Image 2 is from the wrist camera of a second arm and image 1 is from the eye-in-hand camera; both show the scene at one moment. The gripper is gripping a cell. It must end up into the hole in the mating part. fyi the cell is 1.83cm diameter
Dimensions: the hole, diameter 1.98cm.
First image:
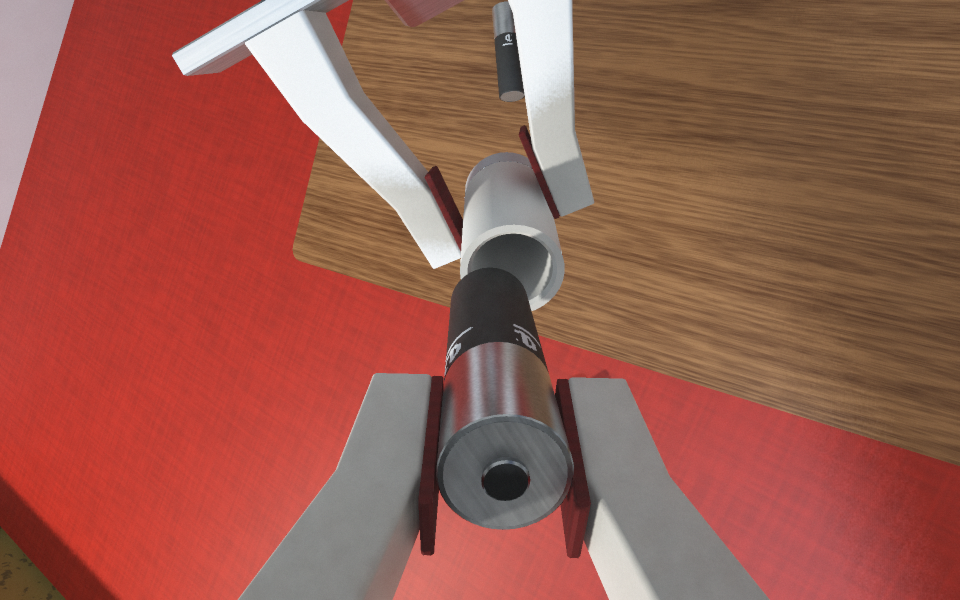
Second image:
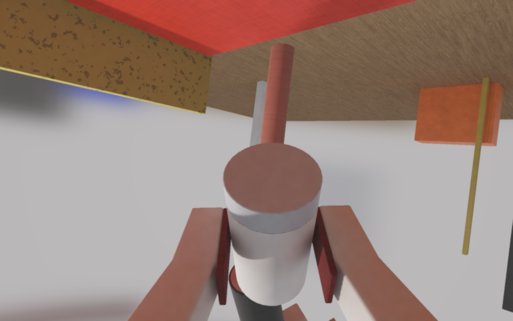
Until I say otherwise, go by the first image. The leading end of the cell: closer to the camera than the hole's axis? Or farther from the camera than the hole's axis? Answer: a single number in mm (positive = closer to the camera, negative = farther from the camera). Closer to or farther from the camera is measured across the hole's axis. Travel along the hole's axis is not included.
-4.5
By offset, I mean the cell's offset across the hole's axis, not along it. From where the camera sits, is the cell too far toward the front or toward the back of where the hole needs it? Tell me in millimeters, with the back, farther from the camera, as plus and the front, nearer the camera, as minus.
+4.5 mm
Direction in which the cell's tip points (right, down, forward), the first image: [-0.02, -0.34, 0.94]
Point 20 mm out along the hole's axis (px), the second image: (270, 294)
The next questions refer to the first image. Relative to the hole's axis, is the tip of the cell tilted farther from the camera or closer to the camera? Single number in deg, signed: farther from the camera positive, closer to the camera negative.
+13.2
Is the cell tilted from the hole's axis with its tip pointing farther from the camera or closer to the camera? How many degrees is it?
Farther, 13.2 deg
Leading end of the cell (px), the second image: (251, 274)
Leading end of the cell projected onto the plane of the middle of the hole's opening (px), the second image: (251, 265)
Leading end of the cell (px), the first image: (489, 304)
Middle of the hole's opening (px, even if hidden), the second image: (270, 270)
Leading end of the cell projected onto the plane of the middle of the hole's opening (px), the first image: (489, 289)
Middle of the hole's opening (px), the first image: (512, 272)
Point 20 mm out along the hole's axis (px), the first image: (516, 320)
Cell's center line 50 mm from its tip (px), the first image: (499, 415)
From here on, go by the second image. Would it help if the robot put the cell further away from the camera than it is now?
No
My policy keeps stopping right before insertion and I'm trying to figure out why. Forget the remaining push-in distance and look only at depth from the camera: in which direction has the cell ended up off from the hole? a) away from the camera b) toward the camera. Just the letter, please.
a
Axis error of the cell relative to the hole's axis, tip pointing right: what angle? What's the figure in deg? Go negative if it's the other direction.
-6.7
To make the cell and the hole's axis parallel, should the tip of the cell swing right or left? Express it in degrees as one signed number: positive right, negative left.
+6.7
